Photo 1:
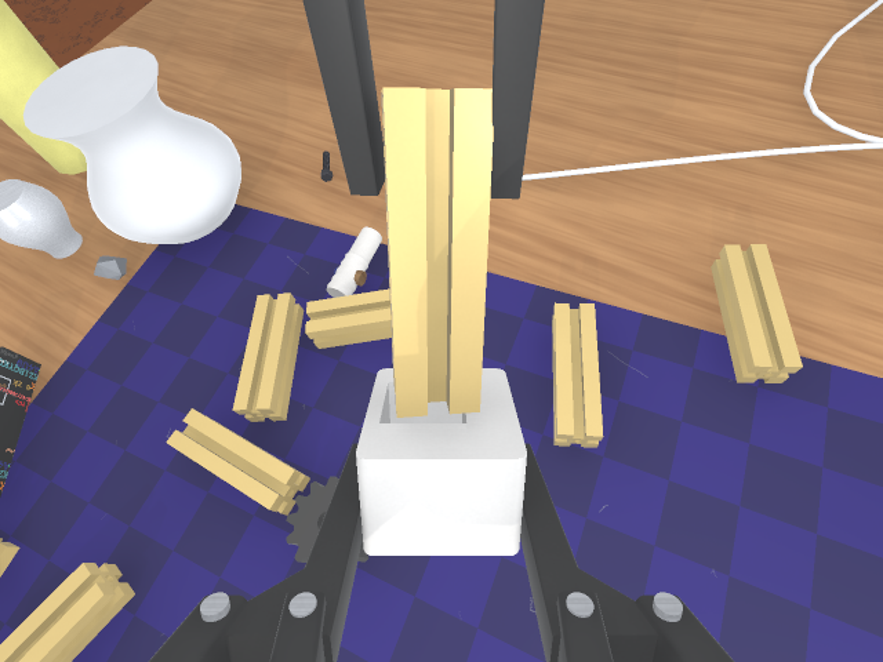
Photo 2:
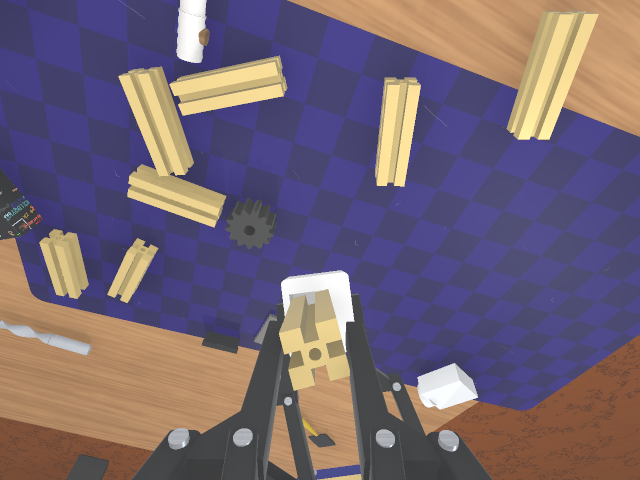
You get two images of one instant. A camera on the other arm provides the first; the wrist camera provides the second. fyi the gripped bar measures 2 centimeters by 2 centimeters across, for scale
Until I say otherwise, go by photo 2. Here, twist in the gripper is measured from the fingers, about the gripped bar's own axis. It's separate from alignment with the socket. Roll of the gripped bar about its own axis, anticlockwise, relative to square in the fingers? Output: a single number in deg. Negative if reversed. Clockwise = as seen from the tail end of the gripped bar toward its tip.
15
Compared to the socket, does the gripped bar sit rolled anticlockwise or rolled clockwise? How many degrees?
7° anticlockwise
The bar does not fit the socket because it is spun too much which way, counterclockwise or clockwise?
counterclockwise
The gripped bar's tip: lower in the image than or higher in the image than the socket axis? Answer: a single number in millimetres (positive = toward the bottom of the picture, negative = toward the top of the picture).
-0.2
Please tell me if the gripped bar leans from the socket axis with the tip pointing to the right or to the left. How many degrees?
1° left
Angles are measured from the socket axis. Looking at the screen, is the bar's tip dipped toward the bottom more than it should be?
No
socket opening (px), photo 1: (424, 400)
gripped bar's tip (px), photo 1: (433, 392)
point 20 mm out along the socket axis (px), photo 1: (423, 329)
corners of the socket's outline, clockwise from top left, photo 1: (388, 381), (463, 381), (466, 423), (379, 423)
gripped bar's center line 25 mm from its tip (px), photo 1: (433, 301)
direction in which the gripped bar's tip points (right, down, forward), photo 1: [-0.01, 0.91, 0.42]
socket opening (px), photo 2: (310, 311)
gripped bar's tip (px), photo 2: (314, 311)
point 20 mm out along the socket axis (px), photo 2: (309, 317)
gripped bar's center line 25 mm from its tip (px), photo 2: (315, 322)
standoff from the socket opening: 2.5 mm
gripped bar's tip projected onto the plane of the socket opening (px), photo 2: (315, 310)
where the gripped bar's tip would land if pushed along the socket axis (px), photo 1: (434, 401)
